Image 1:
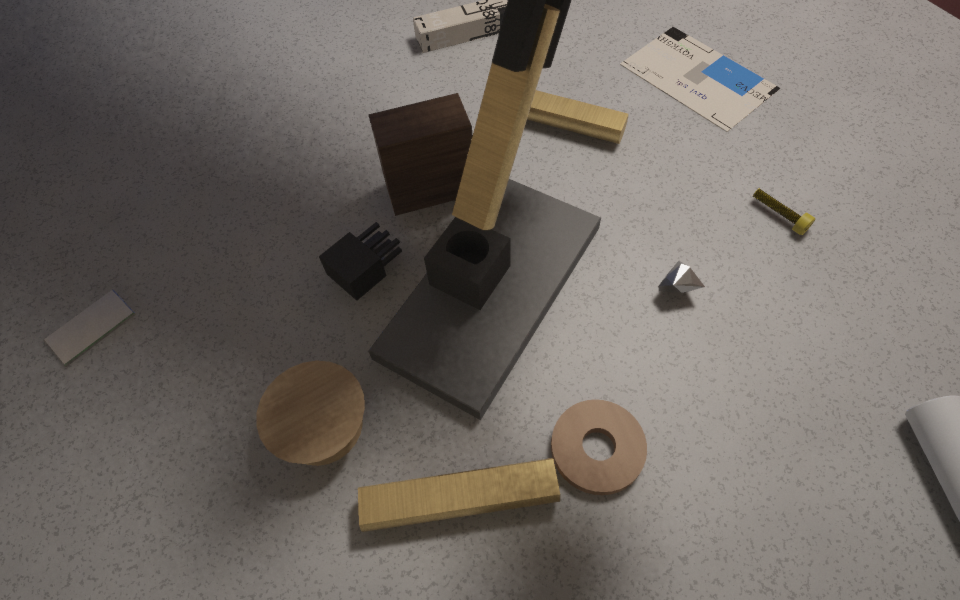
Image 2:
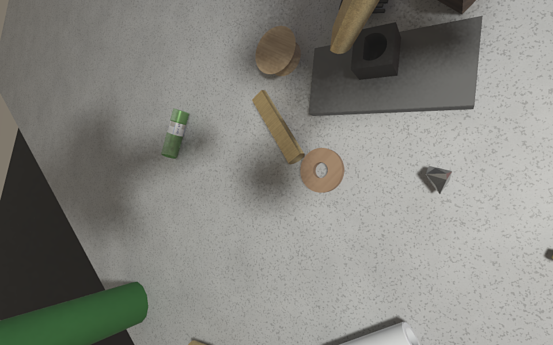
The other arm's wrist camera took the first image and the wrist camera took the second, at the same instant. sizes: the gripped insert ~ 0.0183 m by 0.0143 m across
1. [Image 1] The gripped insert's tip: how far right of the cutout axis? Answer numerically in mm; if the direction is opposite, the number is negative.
+3.8
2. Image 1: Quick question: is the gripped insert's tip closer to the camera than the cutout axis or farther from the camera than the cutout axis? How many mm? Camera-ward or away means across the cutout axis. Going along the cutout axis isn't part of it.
Closer, 15.0 mm
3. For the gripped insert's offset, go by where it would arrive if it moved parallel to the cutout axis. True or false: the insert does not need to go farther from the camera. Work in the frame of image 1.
False
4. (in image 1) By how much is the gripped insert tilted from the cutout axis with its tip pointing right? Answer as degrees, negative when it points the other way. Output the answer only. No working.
-19
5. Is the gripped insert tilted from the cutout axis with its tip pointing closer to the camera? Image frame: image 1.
Yes
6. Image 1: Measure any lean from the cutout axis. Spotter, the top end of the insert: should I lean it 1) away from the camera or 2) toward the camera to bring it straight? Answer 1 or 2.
2
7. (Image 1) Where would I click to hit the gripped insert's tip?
[473, 219]
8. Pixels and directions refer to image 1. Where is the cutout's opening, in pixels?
[467, 248]
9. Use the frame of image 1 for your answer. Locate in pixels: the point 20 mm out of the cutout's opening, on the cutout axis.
[464, 222]
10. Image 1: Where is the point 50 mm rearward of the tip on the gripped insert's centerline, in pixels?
[507, 100]
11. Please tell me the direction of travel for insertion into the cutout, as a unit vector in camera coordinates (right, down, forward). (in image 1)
[0.04, 0.51, 0.86]
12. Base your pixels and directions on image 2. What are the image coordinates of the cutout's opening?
[372, 46]
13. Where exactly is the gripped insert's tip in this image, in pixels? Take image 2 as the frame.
[339, 39]
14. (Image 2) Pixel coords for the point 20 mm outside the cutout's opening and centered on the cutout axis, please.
[365, 33]
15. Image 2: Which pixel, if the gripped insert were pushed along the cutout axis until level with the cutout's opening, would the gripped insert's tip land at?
[357, 64]
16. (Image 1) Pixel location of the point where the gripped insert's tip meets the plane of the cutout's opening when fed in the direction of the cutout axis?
[477, 273]
